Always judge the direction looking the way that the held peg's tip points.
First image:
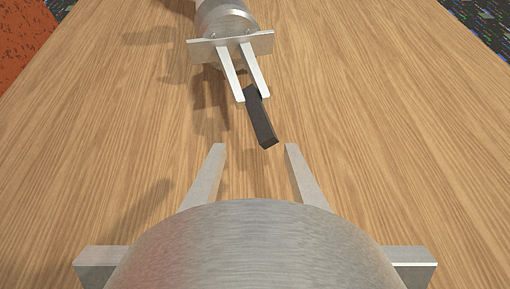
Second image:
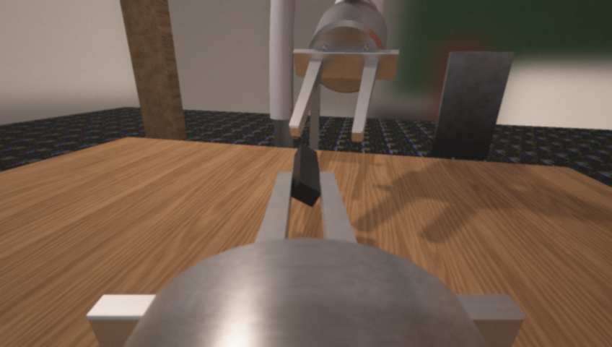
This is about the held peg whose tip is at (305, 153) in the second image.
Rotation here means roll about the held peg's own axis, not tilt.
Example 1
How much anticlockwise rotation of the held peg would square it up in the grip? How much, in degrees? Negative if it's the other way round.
30
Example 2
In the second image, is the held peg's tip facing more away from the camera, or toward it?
Away
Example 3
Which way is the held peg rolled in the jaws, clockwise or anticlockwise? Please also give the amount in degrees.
30° clockwise
